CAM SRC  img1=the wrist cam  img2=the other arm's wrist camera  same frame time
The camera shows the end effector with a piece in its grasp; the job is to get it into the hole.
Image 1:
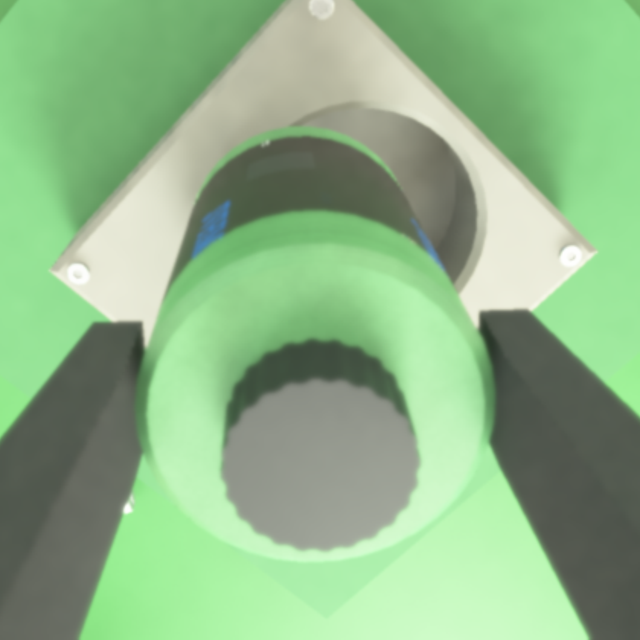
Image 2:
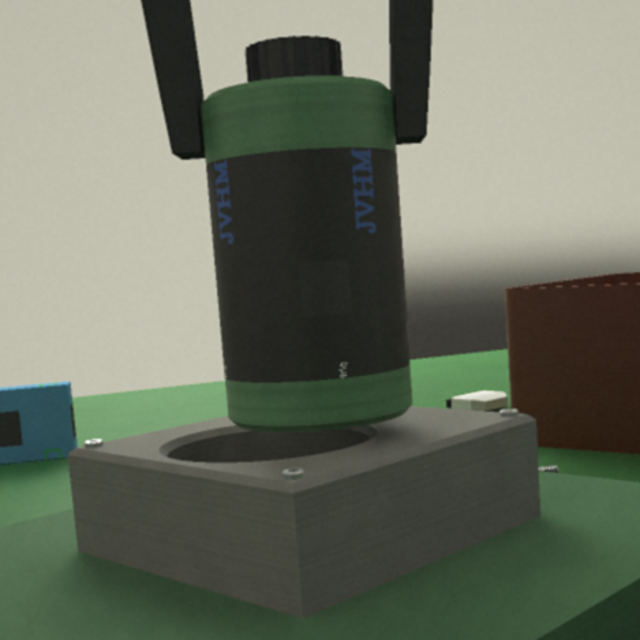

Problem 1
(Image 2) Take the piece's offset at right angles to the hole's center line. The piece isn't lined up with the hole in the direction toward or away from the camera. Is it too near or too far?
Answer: Too near
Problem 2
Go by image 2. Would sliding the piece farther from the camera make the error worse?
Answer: No
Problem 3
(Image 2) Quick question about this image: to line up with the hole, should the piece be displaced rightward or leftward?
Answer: It should be displaced leftward.
